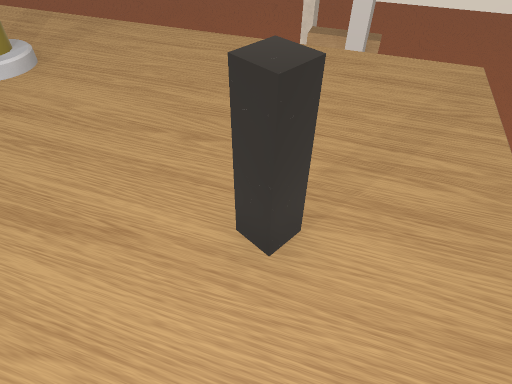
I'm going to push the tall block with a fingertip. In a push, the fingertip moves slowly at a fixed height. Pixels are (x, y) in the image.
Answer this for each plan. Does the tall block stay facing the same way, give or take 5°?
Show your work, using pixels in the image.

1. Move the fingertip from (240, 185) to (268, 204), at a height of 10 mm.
Center of mass: (271, 160)
Looking along the push, its line passes 12 mm left of the center of mass.
Pushing on the left turns it clockwise.
Answer: No.
